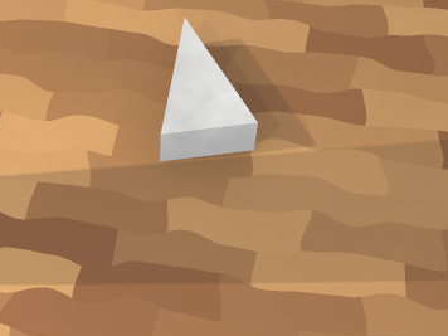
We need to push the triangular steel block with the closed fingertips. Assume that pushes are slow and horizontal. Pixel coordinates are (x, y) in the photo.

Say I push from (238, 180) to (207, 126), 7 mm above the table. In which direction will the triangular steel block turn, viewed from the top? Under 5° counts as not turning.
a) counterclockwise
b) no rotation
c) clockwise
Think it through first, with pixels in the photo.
In the photo, it goes mostly up.
The center of mass is at (199, 103). Projected to the push's height, it's at (199, 111).
The push's line passes through the center of mass.
Pushing up, through the center of mass, slides it with almost no turn.
Answer: b
